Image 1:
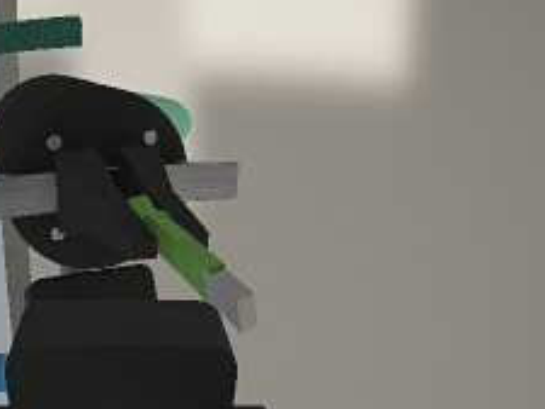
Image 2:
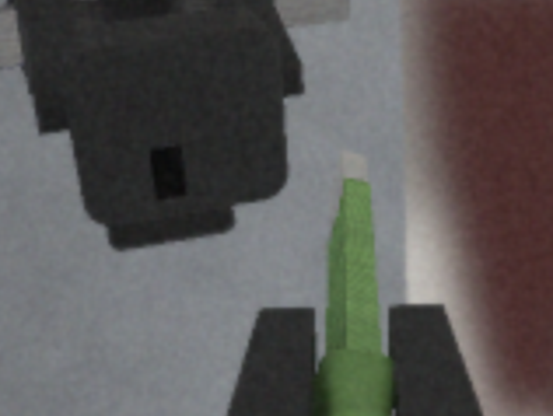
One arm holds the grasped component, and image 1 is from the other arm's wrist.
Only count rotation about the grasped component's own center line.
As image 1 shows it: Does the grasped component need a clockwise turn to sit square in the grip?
yes
